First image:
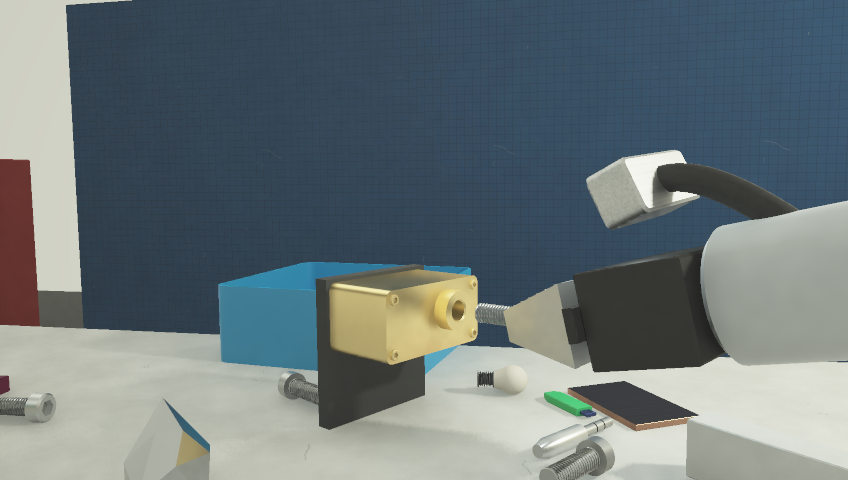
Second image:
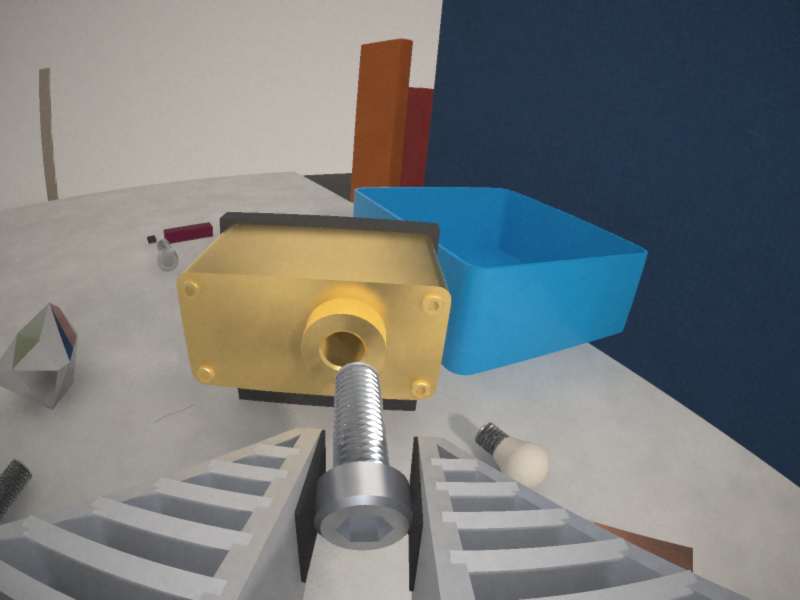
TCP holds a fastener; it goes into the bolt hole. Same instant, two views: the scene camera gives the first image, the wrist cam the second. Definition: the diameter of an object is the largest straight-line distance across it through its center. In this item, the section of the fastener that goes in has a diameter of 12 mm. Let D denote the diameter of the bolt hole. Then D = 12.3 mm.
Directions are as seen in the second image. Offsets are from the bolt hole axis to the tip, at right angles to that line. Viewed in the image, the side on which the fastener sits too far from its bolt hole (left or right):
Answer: Right
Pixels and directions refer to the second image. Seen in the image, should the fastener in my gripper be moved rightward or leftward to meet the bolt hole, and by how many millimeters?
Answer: Leftward, 4.5 mm
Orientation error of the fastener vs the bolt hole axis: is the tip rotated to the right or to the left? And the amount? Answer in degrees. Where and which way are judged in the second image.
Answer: 4 degrees left
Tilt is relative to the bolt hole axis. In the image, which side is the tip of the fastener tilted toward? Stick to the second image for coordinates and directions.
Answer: Left
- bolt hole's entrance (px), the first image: [459, 310]
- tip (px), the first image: [479, 312]
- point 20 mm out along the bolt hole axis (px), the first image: [485, 315]
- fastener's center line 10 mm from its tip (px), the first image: [493, 314]
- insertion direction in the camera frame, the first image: [-0.75, -0.05, 0.66]
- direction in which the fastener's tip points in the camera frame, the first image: [-0.79, -0.05, 0.61]
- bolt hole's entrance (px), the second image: [343, 351]
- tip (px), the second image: [357, 378]
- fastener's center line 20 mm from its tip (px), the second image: [359, 432]
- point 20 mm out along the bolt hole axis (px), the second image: [337, 396]
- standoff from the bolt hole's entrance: 12.3 mm
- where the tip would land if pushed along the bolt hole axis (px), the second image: [359, 352]
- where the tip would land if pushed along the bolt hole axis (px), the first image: [463, 310]
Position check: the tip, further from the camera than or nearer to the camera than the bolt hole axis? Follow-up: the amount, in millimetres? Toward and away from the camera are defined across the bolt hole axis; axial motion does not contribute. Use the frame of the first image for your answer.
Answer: 4.4 mm further
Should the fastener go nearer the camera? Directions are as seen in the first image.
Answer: Yes
